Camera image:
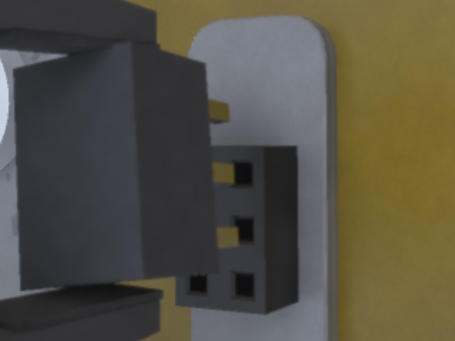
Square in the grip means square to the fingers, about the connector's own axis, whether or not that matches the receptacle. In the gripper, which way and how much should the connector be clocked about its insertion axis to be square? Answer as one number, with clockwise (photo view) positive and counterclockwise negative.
8.3°
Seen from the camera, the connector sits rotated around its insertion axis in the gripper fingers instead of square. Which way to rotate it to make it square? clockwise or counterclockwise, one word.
clockwise
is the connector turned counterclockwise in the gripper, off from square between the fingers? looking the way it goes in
yes
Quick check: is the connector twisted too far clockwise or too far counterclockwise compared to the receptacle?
counterclockwise
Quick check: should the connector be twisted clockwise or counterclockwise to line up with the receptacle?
clockwise
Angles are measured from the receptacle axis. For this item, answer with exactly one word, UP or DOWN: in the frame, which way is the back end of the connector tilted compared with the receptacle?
UP
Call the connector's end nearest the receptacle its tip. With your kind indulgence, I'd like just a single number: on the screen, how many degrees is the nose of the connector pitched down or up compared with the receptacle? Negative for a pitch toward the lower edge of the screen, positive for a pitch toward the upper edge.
-6.4°
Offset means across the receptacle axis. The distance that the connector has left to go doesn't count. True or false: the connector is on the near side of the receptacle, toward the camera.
True
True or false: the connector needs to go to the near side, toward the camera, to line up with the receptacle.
False
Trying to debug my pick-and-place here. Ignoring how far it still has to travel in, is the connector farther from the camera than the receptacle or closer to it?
Closer
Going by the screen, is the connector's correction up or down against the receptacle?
The correction is down on the screen.
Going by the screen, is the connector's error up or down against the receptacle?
The error is up on the screen.
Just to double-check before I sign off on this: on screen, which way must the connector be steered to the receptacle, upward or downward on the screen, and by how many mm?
Downward, 10.6 mm
